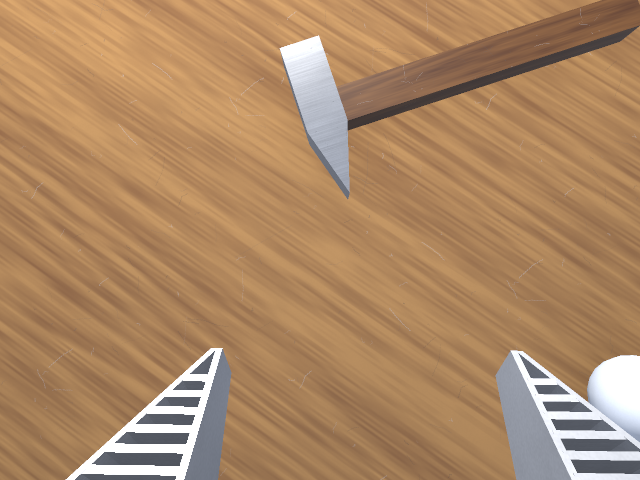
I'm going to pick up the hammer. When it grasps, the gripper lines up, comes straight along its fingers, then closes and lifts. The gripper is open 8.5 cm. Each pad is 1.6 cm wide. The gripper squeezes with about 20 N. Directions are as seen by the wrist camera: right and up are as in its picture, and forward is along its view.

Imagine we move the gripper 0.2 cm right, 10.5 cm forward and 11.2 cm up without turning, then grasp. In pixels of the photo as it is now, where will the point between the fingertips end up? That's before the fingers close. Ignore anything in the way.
(346, 107)

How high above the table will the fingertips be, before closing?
3.4 cm

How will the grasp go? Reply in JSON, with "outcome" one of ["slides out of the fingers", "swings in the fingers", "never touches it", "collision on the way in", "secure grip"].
{"outcome": "never touches it"}

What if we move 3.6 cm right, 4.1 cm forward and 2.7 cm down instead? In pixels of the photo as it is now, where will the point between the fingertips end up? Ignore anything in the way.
(441, 397)

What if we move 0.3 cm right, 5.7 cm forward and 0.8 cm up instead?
(357, 305)

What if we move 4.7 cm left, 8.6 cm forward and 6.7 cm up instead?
(255, 183)

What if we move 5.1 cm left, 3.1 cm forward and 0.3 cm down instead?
(223, 346)

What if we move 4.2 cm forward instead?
(352, 332)

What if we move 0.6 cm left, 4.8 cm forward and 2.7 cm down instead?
(338, 392)

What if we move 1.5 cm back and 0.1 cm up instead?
(369, 376)
